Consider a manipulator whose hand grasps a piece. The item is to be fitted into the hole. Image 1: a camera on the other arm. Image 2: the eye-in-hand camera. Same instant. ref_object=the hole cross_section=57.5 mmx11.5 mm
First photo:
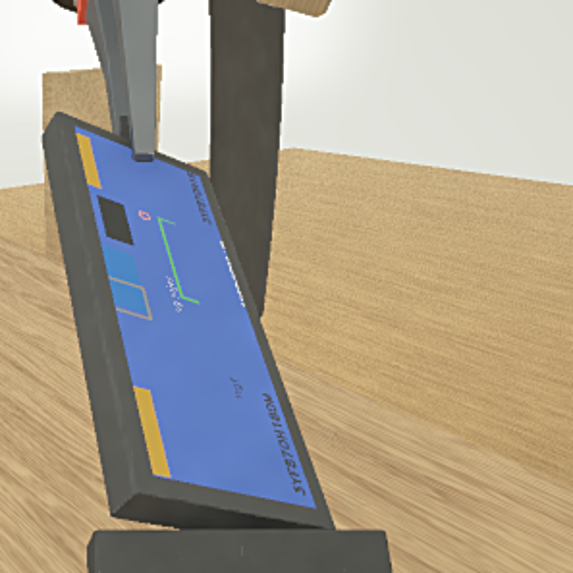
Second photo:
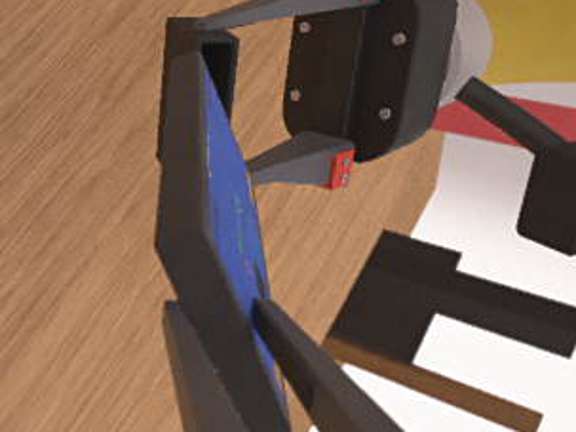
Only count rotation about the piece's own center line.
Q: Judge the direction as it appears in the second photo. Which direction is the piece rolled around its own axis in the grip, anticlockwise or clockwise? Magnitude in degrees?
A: 27° anticlockwise
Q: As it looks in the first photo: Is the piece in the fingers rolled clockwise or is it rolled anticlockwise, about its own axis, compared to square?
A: Clockwise
